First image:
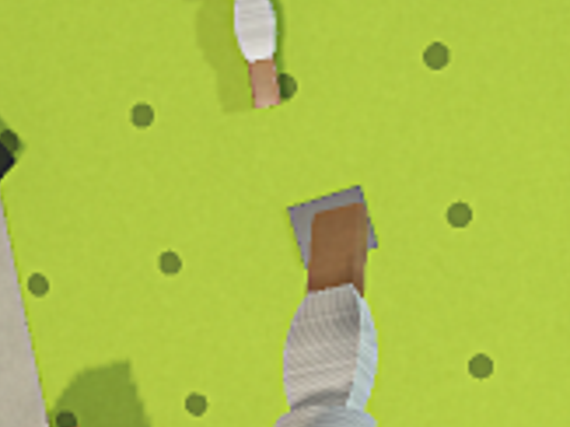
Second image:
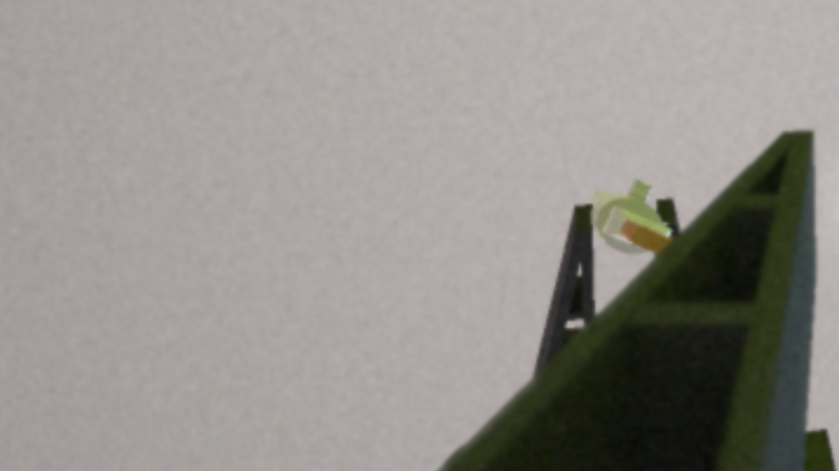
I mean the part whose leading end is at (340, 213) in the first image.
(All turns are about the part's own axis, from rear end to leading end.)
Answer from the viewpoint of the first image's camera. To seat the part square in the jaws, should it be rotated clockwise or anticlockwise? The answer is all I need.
clockwise
